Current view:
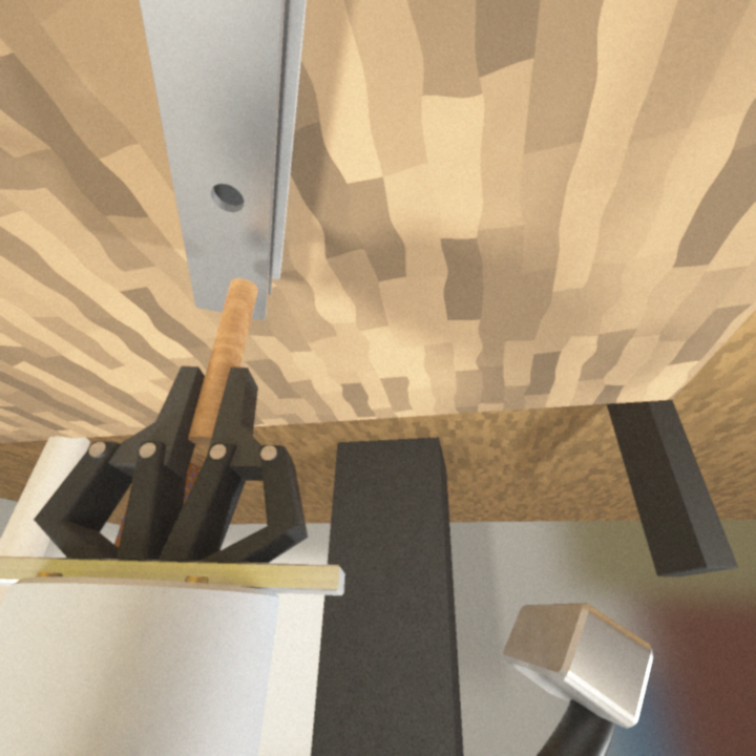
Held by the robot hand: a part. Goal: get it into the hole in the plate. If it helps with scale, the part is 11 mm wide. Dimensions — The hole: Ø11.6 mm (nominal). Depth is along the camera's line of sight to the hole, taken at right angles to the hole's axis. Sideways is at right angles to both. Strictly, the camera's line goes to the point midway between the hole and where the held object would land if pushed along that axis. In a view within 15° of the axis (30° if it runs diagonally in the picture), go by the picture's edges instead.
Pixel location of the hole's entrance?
[227, 198]

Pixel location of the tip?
[244, 287]

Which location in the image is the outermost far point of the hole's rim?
[224, 210]

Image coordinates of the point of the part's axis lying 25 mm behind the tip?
[231, 338]

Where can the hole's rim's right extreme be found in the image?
[243, 205]

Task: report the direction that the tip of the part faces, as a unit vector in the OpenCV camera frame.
[0.04, -0.89, 0.45]

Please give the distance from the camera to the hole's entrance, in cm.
16.4 cm

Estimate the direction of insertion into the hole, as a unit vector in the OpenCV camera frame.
[0.03, -0.86, 0.50]

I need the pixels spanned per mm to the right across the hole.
3.1

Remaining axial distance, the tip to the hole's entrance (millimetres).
14.5 mm

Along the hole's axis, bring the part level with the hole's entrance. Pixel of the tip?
[250, 262]

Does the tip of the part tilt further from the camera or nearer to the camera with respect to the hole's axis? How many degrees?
3.2 degrees nearer

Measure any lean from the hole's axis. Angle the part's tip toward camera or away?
away

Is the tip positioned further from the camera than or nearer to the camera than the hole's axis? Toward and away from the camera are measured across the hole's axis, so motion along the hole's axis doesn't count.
further

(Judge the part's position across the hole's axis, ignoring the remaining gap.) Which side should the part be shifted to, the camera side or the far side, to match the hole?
The camera side, 26.6 mm.

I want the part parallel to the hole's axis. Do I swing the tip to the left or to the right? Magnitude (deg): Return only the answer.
1.2 degrees right

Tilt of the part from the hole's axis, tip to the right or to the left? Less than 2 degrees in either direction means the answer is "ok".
ok
